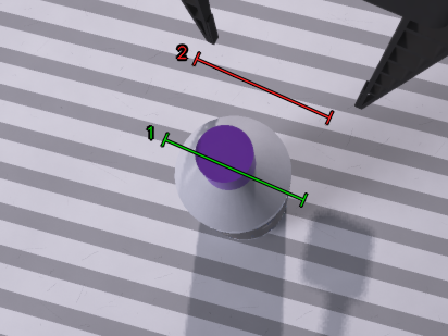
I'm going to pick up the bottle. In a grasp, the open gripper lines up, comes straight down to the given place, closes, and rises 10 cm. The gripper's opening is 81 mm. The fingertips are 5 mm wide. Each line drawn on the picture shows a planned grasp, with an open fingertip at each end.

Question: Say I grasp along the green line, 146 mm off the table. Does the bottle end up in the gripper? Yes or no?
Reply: Yes
